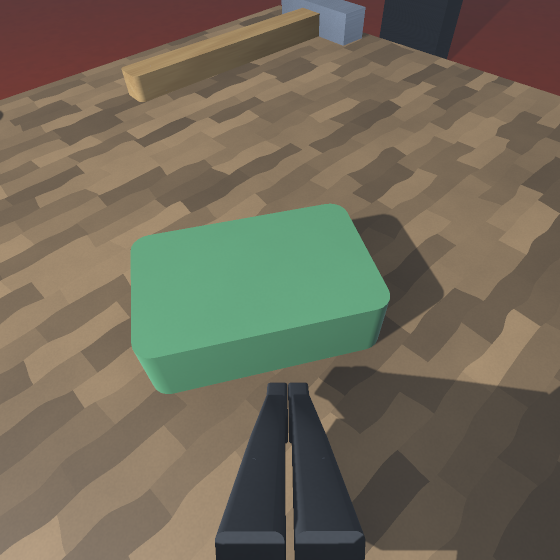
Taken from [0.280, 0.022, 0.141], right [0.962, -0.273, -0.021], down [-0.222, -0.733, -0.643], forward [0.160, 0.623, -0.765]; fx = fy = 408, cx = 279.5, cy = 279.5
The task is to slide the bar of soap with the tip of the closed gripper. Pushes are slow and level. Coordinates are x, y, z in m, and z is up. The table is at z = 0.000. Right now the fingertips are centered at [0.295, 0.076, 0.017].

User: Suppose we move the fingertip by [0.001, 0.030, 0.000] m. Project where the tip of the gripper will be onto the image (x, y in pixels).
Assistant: [266, 319]

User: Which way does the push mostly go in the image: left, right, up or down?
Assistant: up

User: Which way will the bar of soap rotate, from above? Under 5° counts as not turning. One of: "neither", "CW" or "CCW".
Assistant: neither
